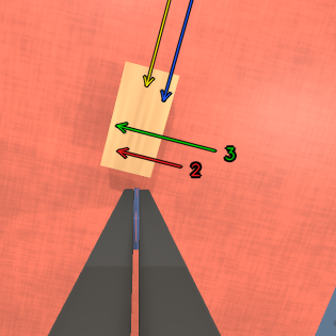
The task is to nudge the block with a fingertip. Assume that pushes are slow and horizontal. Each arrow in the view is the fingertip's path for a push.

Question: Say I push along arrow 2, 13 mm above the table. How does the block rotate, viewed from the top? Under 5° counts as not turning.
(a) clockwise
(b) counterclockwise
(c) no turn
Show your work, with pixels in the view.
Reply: The push goes from (180, 166) to (118, 151).
In the view, it goes mostly left.
The center of mass is at (138, 118).
The push's line passes below the center of mass.
Pushing left, below the center of mass, turns it clockwise.
Answer: a
